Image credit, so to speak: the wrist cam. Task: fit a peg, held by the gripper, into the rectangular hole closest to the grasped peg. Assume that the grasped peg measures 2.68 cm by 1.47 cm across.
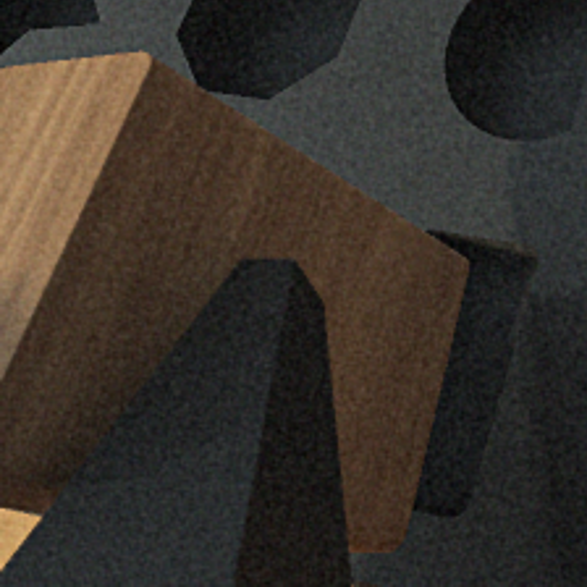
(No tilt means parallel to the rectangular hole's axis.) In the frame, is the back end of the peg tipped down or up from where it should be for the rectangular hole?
up
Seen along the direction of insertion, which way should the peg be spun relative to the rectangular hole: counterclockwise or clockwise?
It should be spun clockwise.
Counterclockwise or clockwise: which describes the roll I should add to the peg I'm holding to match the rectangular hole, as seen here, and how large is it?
Clockwise, 9°.
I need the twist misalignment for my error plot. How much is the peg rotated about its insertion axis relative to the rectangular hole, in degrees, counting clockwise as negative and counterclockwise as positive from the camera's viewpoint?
9°
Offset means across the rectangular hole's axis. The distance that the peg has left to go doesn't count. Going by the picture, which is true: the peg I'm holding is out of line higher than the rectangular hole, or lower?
lower
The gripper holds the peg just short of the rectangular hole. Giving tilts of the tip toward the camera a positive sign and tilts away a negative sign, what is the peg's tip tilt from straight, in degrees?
+10°
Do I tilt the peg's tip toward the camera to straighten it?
No.
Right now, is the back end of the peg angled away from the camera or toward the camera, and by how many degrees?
Away from the camera, 10 degrees
